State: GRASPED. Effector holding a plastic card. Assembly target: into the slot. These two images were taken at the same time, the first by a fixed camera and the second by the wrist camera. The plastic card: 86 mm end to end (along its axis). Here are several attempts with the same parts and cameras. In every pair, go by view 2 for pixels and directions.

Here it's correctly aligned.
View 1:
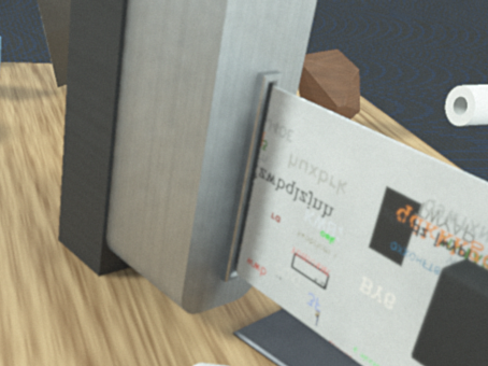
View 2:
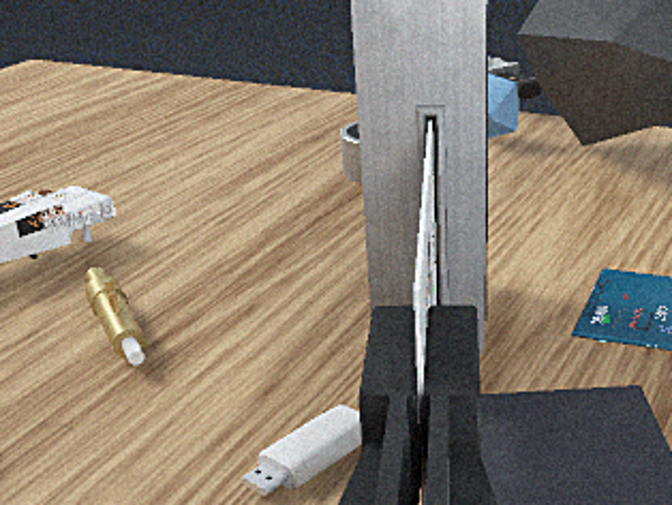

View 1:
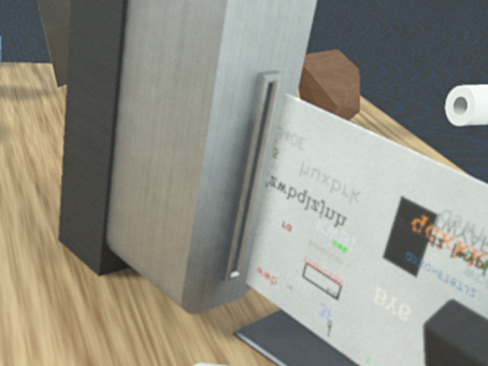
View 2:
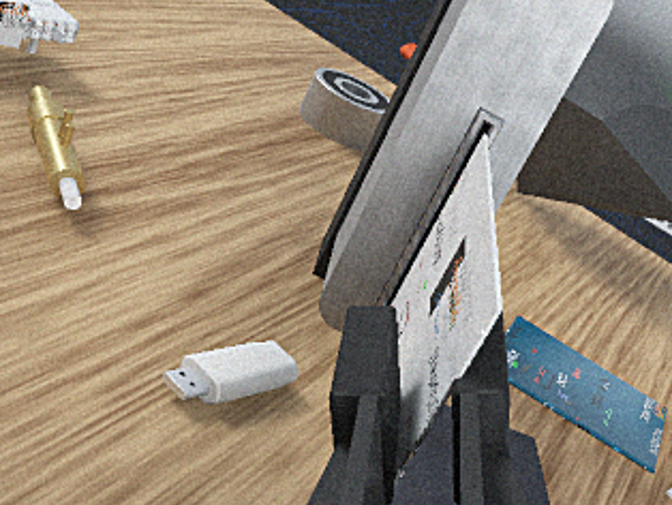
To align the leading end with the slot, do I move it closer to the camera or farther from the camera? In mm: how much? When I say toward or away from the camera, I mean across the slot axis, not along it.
0 mm
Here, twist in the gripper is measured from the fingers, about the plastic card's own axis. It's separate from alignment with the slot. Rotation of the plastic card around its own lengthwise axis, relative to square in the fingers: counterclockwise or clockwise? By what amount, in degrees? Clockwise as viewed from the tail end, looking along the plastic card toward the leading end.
28° clockwise
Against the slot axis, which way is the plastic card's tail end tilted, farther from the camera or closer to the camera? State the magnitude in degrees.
0°

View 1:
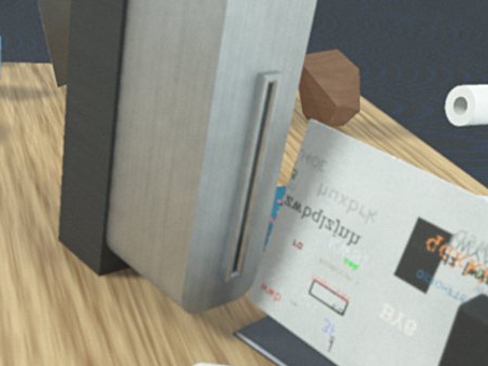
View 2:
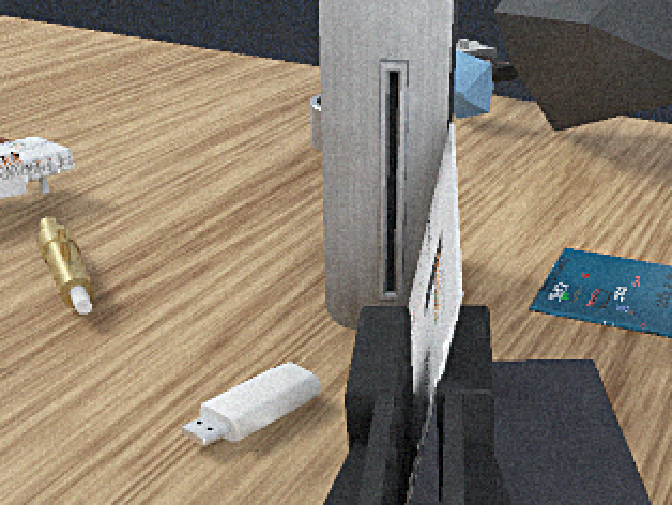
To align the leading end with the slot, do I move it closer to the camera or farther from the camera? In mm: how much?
8 mm closer
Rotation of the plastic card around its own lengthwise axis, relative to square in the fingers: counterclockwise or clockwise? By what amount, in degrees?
14° clockwise
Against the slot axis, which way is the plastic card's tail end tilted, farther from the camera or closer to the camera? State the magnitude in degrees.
0°

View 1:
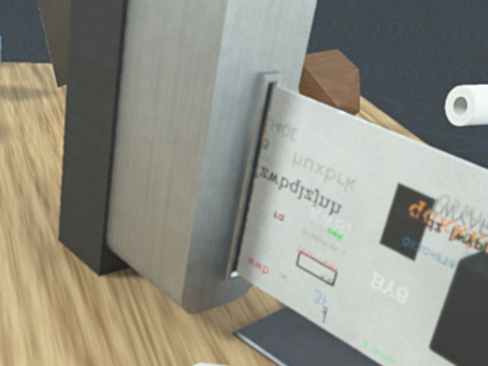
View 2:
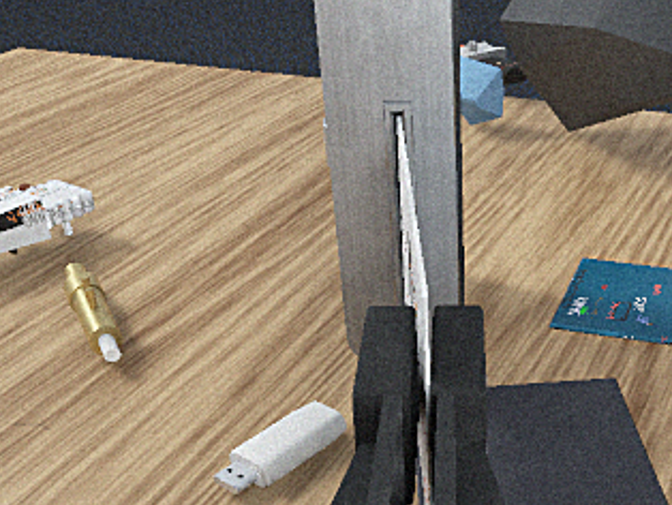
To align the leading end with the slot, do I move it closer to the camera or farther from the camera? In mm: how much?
0 mm
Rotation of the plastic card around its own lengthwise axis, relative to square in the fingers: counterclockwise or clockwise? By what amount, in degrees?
0°

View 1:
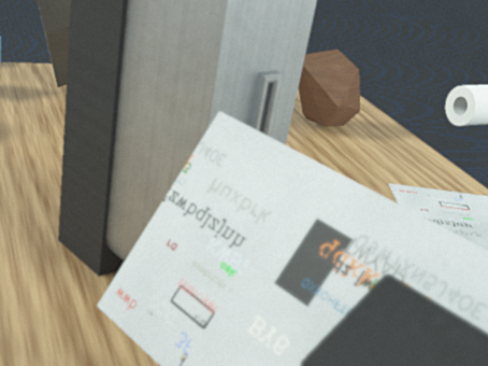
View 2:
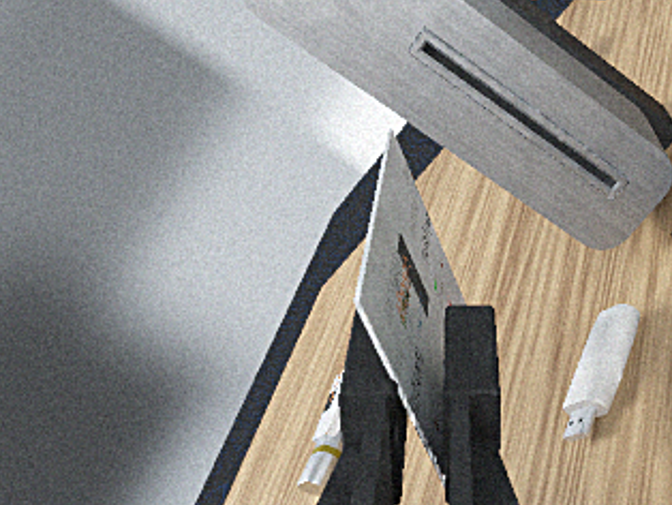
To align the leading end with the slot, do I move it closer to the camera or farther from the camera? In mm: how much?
25 mm closer
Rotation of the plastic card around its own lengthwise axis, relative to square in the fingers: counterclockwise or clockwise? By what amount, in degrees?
20° counterclockwise
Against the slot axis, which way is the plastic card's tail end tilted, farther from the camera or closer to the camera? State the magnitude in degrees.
0°
